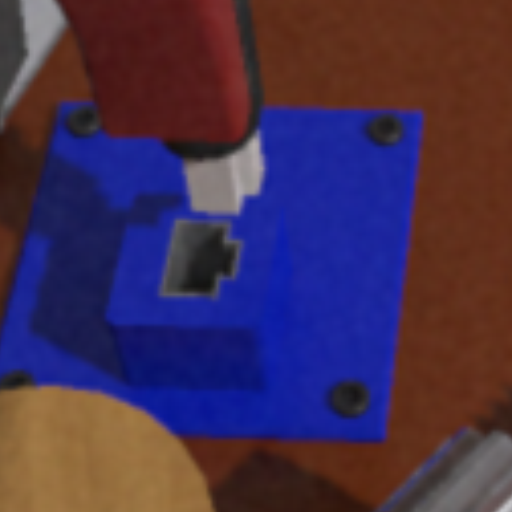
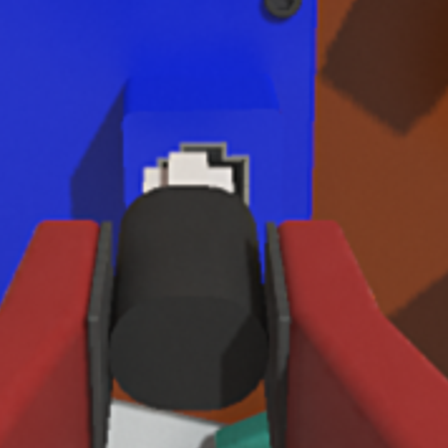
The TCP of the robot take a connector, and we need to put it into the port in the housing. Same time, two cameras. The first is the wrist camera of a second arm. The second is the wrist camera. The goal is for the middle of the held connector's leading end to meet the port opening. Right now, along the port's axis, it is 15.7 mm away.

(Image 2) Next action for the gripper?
Move the connector 2.3 mm right and 5.7 mm away from the camera. Then slide it straight in.
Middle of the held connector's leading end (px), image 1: (223, 181)
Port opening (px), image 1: (195, 258)
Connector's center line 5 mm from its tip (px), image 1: (219, 159)
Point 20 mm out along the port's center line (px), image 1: (178, 178)
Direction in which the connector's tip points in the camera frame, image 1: [-0.01, 0.74, 0.68]
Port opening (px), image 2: (203, 183)
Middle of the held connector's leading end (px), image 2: (188, 190)
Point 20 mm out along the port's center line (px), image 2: (209, 239)
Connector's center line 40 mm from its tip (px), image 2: (188, 330)
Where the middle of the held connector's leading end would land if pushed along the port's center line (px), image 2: (184, 149)
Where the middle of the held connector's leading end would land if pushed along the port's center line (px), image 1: (235, 244)

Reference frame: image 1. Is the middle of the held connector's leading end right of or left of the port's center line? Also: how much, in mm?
Right, 6.1 mm

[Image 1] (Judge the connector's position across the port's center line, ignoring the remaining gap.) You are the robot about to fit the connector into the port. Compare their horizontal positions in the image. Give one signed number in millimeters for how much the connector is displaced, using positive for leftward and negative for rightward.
-6.1 mm
